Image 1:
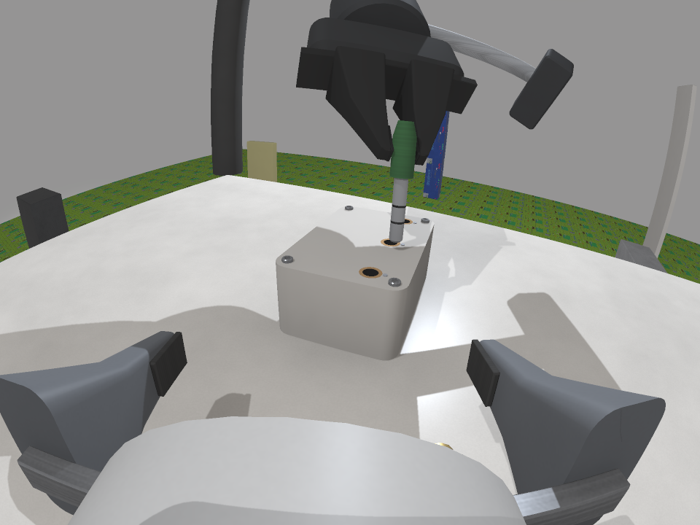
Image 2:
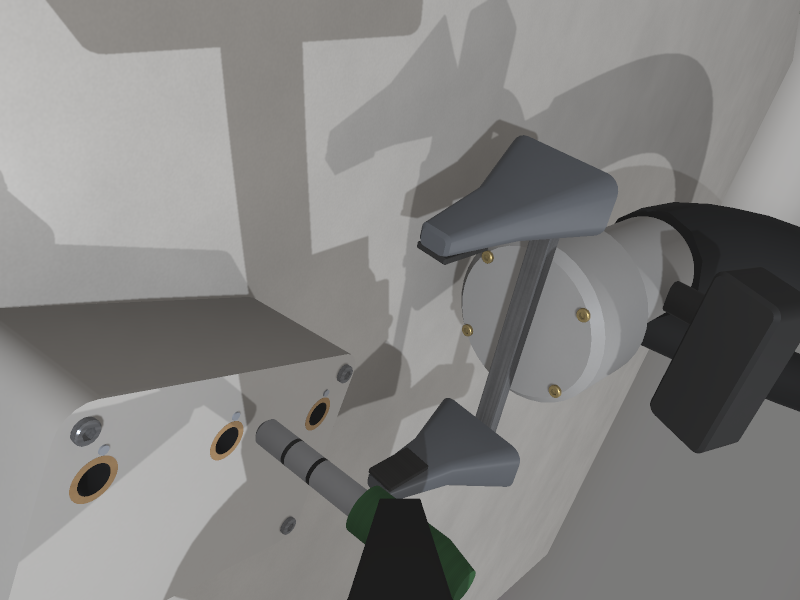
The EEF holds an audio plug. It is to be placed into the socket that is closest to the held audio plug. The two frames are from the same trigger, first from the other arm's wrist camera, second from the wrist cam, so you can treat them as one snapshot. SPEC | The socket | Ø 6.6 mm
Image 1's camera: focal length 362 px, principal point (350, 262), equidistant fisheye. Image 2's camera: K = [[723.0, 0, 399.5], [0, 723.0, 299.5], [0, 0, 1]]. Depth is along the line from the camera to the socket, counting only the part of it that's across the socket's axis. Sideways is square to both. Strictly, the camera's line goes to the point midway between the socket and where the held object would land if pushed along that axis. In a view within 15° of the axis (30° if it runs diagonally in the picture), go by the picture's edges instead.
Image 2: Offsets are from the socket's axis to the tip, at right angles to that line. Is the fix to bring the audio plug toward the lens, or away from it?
Toward the lens, 3.3 mm.
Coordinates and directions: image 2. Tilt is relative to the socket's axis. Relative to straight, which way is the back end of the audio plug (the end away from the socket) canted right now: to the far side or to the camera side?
Camera side
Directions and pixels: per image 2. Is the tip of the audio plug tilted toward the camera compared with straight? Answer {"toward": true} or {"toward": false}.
{"toward": false}
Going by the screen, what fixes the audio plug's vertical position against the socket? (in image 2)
Bring it lower
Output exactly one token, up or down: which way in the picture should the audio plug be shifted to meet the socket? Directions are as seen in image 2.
down
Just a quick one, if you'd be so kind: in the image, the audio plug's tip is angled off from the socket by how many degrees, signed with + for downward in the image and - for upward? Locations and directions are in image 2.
-3°
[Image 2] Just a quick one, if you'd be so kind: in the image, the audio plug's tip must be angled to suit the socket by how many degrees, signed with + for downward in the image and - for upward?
+3°
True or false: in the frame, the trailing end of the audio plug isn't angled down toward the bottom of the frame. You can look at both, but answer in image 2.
False
